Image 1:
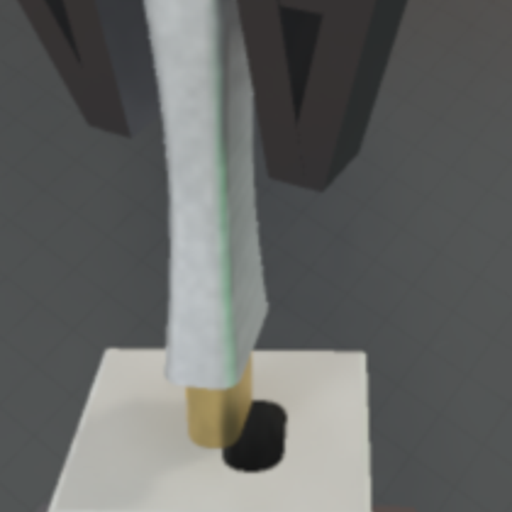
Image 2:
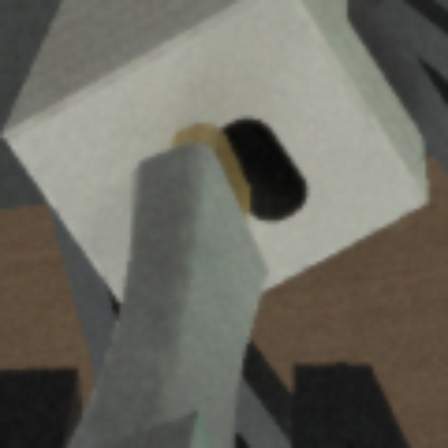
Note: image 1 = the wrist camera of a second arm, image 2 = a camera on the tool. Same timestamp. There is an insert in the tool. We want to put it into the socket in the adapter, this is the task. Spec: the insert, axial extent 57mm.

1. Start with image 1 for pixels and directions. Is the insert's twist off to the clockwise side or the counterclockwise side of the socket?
clockwise
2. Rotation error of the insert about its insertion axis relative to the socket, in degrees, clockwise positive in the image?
+8
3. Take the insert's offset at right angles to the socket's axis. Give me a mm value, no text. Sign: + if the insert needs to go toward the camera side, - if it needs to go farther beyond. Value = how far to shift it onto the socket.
2.4
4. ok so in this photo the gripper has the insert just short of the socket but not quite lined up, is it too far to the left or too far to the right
too far to the left
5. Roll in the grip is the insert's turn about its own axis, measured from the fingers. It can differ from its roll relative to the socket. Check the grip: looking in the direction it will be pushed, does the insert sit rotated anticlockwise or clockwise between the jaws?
It sits rotated anticlockwise between the jaws.
